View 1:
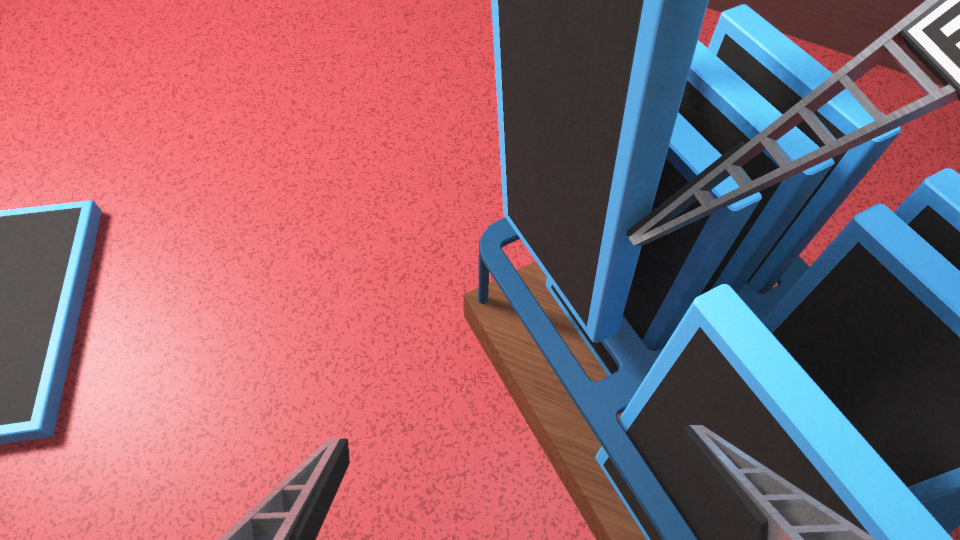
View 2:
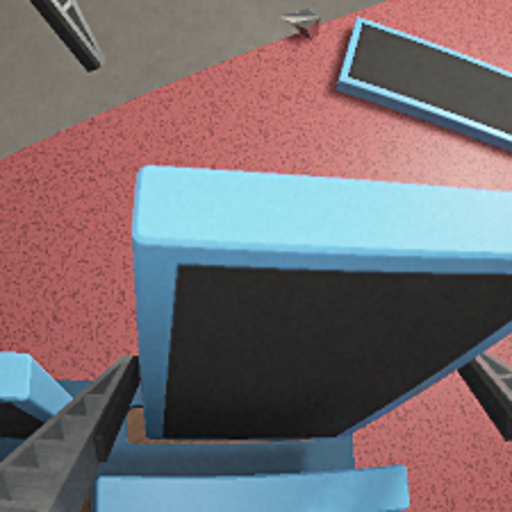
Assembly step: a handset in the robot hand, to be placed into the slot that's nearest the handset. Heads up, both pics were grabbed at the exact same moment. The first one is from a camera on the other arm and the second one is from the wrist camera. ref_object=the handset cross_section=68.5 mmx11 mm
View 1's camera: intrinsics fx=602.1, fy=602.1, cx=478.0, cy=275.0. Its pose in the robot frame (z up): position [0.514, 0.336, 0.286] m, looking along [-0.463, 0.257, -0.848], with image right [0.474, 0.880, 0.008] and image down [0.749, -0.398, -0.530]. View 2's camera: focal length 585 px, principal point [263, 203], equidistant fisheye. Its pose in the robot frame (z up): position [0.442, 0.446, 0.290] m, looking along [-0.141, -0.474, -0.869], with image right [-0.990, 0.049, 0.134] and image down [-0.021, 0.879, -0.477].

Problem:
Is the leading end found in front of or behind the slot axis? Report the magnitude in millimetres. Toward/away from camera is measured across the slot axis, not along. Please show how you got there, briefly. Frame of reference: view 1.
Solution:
Leading end at [557, 268], slot at [557, 301]
Gap along the axis ≈ 14.1 mm
Pushed straight in, it lands at [552, 287]
Its miss has a component of 13.0 px away from the viewer
Scale that way ≈ 2.13 px/mm
Offset = 13.0 / 2.13 = 6.1 mm
=> 6.1 mm behind
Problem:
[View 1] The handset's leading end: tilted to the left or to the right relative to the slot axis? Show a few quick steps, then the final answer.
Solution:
Leading end at [557, 268]
50 mm back along its center line: [563, 181]
If it were straight, that would be at [576, 182]
The difference has a component of 12.5 px to the left
At about 3.2 px/mm, that's 12.5 / 3.2 = 3.9 mm
Its rear end leans asin(3.9 / 50) = 4° that way, so its leading end points to the right
=> right
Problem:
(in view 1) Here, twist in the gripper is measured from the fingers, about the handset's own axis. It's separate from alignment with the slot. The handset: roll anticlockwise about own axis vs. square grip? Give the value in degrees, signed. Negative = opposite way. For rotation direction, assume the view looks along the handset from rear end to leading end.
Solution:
+1
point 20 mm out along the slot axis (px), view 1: [564, 275]
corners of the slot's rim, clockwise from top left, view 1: [499, 243], [526, 231], [623, 367], [593, 383]
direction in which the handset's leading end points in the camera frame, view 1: [0.07, 0.53, 0.84]
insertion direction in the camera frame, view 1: [-0.01, 0.53, 0.85]
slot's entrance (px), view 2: [225, 425]
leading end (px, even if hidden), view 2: [248, 425]
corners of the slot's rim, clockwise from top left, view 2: [126, 406], [321, 403], [323, 439], [126, 443]
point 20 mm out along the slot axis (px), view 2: [229, 418]
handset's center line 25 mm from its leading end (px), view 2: [260, 410]
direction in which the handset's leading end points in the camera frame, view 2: [-0.17, 0.53, 0.83]
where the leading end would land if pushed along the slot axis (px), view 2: [243, 430]
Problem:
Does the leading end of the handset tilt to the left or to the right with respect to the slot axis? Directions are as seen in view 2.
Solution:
left
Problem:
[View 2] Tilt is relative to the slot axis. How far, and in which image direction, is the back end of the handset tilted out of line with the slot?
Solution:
2° to the right
